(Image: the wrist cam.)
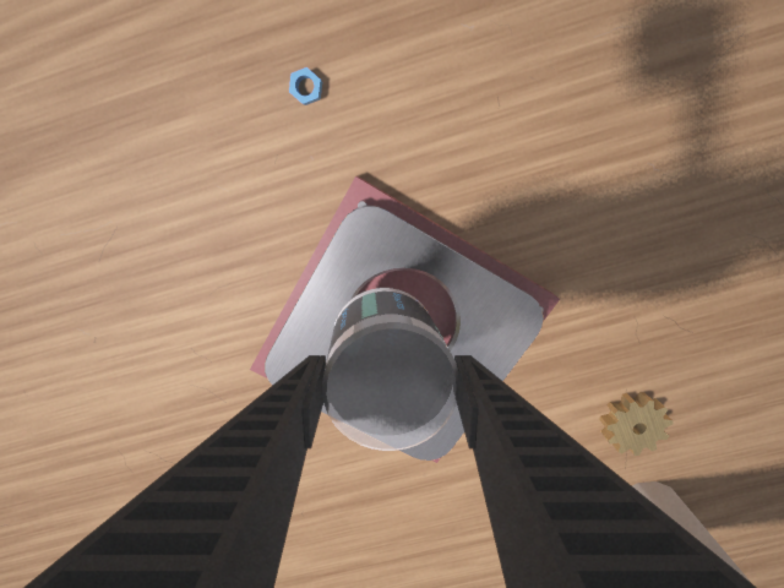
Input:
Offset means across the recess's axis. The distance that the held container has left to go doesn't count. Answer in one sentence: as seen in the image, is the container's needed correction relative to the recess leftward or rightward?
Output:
Its needed correction is rightward.

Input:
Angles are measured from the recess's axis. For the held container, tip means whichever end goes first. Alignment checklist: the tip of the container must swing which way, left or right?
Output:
right

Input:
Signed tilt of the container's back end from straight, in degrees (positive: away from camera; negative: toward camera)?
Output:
-5°

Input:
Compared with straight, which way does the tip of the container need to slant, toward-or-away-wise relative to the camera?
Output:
Toward the camera

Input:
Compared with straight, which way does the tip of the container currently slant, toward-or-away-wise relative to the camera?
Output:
Away from the camera
